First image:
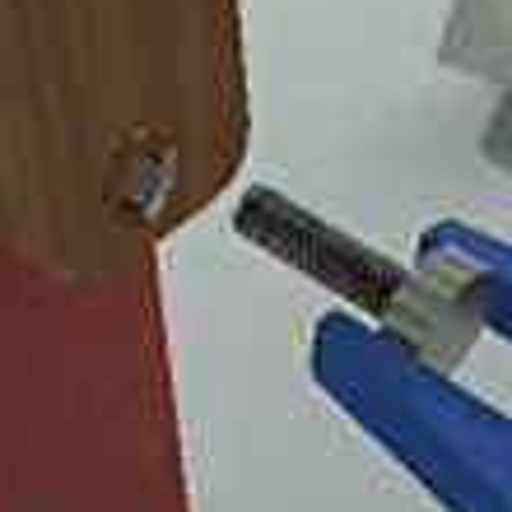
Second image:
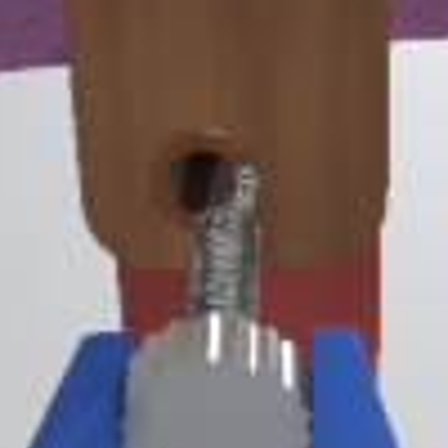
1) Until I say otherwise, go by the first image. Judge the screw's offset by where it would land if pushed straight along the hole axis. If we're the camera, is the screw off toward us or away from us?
away from us
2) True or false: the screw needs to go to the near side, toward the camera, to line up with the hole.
True
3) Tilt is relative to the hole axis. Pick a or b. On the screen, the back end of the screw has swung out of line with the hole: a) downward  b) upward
a
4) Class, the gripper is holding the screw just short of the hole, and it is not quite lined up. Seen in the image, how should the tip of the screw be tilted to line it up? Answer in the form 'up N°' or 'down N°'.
down 7°
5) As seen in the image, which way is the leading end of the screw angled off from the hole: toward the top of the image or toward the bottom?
top
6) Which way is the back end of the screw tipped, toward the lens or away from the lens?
Away from the lens
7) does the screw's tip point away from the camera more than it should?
no
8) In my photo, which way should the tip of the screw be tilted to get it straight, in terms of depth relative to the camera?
Away from the camera
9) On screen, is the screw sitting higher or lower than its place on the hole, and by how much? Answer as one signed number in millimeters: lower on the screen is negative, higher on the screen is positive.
+2.6 mm
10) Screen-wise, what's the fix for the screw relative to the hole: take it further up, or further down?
Take it further down on the screen.
